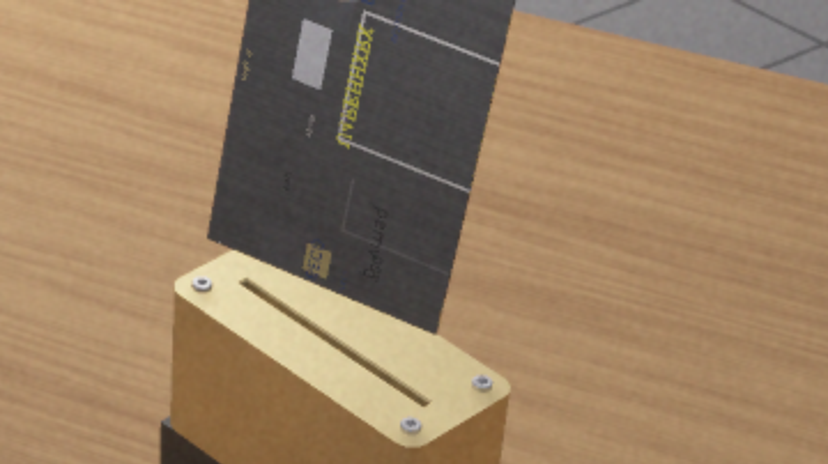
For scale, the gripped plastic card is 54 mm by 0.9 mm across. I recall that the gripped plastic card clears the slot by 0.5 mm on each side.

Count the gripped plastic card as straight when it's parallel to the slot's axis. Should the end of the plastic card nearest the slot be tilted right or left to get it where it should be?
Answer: right
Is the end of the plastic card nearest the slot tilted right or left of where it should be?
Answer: left
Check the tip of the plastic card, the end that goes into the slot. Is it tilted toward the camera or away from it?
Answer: Toward the camera
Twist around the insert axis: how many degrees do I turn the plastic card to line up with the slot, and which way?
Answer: 17°, clockwise
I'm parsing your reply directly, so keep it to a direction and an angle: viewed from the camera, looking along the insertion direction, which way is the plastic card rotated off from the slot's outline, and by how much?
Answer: counterclockwise 17°
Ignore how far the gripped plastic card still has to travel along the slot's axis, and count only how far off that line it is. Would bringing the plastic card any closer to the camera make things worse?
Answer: Yes
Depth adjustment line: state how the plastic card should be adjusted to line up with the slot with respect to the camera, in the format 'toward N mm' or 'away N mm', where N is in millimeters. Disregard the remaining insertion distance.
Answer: away 3 mm
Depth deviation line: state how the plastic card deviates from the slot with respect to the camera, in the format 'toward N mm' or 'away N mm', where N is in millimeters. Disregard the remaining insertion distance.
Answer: toward 3 mm
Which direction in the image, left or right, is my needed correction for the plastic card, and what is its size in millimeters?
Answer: Right, 3 mm
